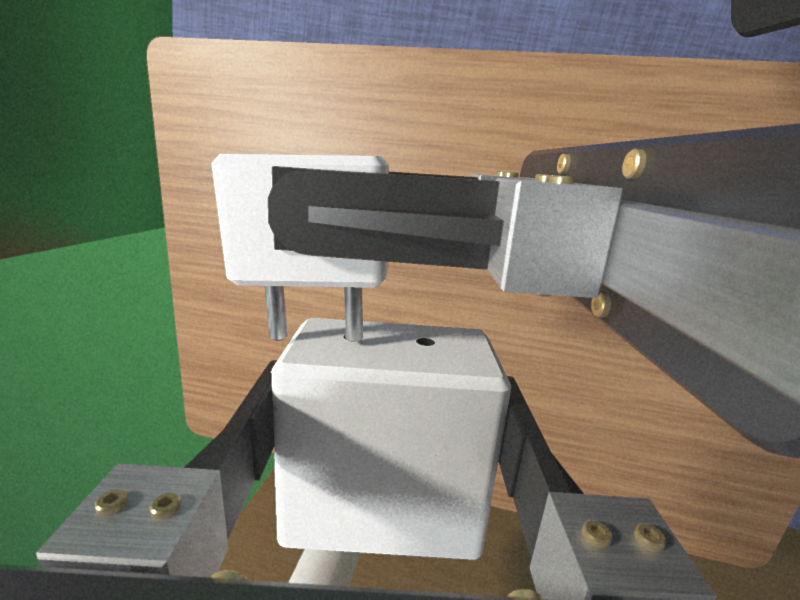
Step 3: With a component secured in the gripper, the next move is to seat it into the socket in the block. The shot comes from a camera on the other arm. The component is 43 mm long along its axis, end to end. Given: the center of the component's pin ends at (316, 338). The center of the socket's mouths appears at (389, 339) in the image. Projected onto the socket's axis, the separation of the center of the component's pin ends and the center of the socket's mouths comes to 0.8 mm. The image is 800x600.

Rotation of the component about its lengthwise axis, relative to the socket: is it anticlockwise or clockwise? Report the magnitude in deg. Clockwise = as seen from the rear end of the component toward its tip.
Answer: 0°

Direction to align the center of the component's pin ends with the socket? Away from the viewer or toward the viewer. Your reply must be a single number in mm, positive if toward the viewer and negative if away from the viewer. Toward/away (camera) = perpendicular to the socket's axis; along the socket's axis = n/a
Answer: -2

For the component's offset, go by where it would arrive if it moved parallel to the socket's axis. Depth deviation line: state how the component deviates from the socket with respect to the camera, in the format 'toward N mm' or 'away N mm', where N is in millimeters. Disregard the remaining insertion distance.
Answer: toward 2 mm

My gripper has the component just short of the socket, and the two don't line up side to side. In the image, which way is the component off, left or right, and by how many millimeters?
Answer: Left, 18 mm

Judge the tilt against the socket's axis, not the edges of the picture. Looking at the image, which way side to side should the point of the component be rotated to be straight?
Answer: Left

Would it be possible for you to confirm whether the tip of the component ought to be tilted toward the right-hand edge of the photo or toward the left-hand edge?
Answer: It ought to be tilted toward the left-hand edge.

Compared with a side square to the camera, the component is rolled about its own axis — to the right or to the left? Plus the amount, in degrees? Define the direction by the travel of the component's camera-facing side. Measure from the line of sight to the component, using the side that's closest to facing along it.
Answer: 13° left
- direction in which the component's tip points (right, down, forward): [-0.01, 0.94, 0.33]
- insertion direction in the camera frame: [-0.07, 0.95, 0.32]
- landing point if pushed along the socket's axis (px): (316, 341)
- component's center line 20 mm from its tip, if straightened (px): (317, 260)
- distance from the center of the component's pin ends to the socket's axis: 19 mm
